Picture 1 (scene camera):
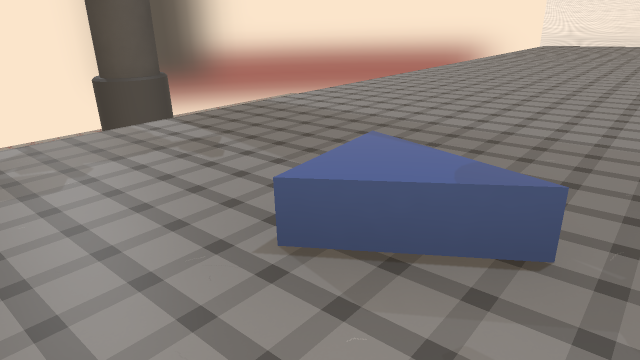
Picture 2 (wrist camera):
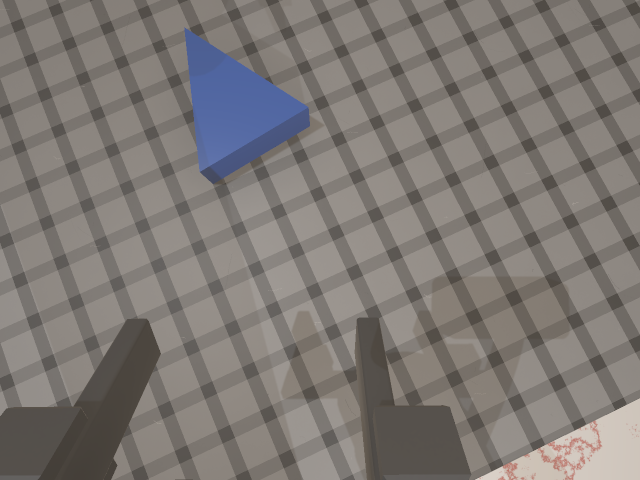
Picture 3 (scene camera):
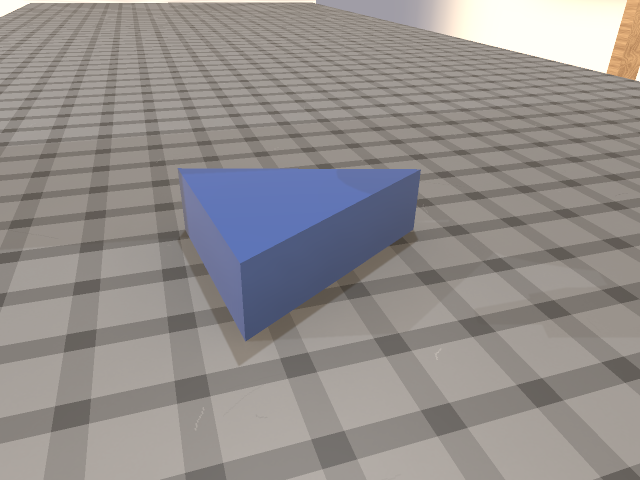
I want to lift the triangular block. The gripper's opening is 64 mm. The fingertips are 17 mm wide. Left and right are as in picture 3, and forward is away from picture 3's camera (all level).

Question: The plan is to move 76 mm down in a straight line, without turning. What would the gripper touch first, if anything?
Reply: Nothing
